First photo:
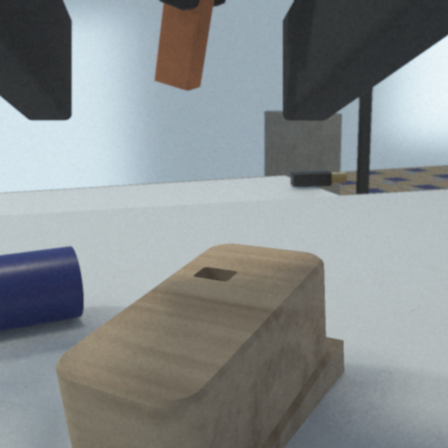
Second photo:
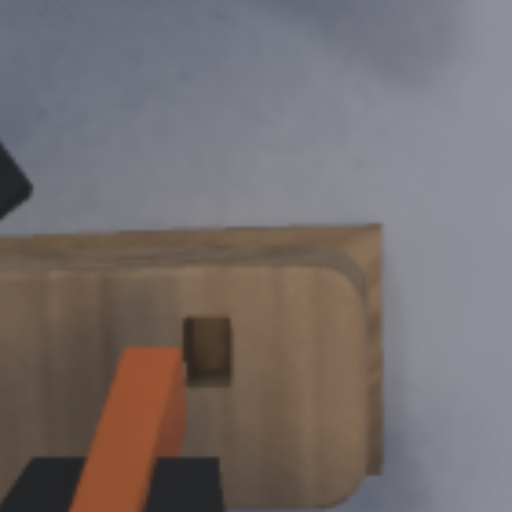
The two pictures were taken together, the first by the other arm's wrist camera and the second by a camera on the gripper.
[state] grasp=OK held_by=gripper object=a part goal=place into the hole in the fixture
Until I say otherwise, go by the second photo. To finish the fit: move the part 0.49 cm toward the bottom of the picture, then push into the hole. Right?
Not yet. Swing the part's rear end 17° toward the top of the picture, pivoting on its tip. Then make that move, and guide it straight in.
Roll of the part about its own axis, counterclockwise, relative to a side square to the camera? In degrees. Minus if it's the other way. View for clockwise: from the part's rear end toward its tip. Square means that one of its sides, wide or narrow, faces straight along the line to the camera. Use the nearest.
19
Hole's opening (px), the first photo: x=215, y=274
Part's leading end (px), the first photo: x=177, y=83
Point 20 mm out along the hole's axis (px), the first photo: x=207, y=192
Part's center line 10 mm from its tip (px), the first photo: x=183, y=35
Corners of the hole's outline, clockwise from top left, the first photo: x=191, y=276, x=204, y=266, x=238, y=271, x=226, y=282
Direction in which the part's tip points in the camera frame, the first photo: [-0.12, 0.86, 0.49]
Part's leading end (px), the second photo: x=155, y=387
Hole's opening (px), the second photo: x=207, y=352
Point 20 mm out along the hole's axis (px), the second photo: x=188, y=385
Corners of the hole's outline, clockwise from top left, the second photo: x=182, y=316, x=231, y=315, x=232, y=388, x=184, y=388
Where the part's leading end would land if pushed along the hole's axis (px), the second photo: x=205, y=314
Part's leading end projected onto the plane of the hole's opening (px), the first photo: x=197, y=271
